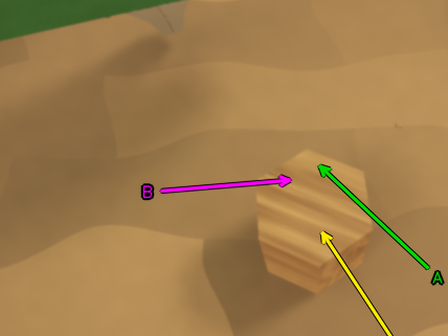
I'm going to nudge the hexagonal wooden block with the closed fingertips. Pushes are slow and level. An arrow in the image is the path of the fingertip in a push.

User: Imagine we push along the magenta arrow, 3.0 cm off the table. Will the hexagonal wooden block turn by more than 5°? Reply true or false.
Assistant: true

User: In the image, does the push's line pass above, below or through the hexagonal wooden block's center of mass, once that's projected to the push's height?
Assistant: Above it
